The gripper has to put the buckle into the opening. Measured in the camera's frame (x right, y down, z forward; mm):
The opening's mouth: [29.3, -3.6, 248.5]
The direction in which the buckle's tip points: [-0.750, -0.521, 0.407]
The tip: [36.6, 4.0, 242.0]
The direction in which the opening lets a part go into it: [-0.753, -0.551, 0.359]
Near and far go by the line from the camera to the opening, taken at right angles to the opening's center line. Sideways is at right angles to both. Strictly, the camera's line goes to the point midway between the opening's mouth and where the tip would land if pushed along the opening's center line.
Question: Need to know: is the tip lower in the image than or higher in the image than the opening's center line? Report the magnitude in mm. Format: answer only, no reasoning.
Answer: Lower, 2 mm
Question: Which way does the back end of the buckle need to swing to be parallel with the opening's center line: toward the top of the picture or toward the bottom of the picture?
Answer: Down
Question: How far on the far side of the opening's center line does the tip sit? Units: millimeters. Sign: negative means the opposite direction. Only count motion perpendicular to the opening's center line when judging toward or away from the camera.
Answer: -2
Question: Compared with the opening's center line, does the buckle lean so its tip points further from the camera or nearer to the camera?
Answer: Further
